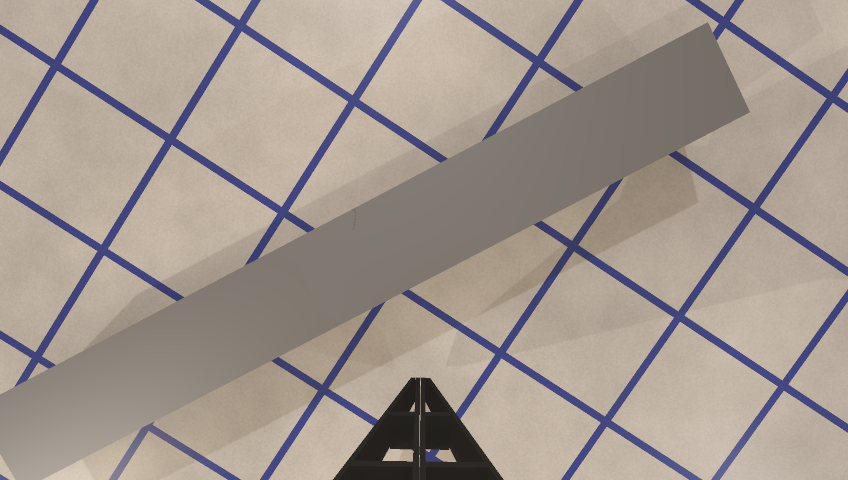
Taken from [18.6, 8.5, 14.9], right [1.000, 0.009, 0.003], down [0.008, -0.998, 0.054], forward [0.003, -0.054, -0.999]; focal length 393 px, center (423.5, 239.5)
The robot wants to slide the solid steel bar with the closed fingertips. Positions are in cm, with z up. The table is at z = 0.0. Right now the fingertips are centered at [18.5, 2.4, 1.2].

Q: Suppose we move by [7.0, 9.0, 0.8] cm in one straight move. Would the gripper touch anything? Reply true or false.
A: true

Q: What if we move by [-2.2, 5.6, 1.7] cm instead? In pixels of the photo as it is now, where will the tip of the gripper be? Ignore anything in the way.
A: [348, 232]
